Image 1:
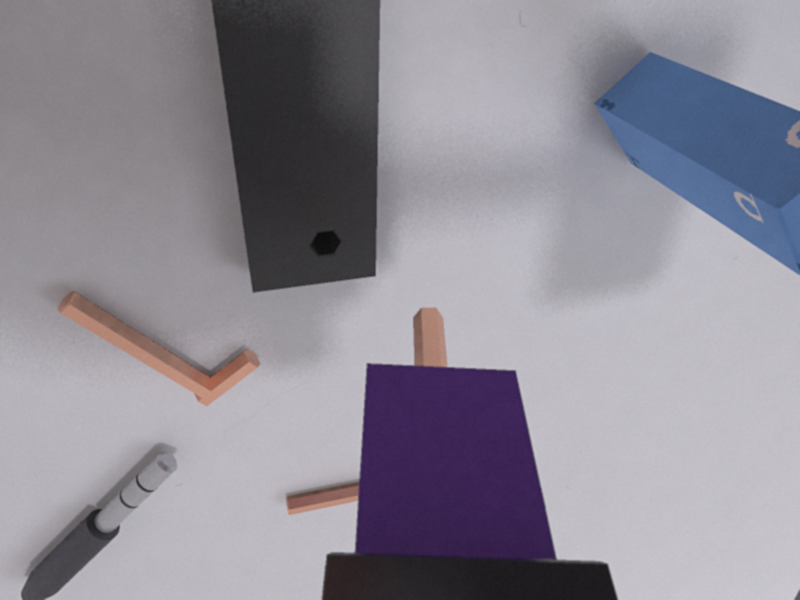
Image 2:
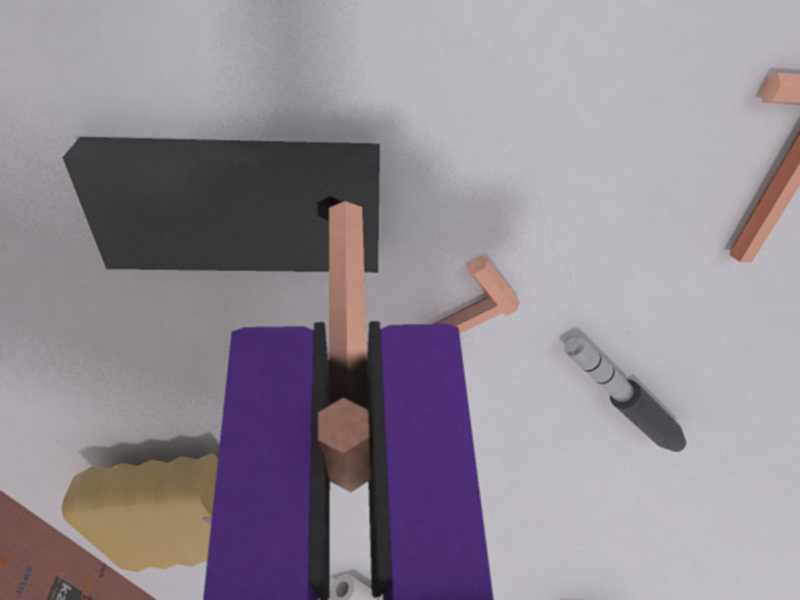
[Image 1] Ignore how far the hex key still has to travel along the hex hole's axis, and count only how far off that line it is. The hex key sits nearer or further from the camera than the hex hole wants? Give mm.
Further, 9.8 mm.
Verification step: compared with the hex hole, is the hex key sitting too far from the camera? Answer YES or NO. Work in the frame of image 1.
YES
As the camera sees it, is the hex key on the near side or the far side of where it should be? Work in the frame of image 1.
the far side
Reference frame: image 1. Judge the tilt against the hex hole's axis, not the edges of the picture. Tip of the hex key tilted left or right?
Right
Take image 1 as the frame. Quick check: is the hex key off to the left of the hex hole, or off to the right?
It's off to the right.
